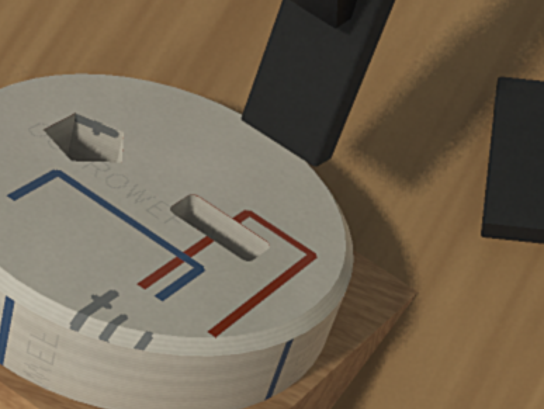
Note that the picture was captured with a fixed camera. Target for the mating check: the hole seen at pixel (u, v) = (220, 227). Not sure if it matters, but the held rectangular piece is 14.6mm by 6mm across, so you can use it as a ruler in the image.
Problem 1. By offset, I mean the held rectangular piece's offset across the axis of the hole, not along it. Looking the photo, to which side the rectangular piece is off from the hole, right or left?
Right
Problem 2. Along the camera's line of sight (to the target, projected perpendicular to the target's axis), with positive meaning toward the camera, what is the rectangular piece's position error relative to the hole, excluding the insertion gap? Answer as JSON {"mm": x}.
{"mm": -12.0}
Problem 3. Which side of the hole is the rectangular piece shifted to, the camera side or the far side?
The far side, 12.0 mm.
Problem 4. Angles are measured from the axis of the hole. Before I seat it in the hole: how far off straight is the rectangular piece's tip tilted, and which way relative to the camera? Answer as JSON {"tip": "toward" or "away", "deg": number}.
{"tip": "toward", "deg": 5}
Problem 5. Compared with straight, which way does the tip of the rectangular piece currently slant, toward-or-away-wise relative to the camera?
Toward the camera
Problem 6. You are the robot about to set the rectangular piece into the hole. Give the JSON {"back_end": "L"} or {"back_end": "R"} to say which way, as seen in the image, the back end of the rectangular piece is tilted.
{"back_end": "R"}
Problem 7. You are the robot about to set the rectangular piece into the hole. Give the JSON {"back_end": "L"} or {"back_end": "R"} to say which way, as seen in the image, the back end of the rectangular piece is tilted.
{"back_end": "R"}
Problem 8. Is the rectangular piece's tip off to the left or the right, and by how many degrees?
The left, 2°
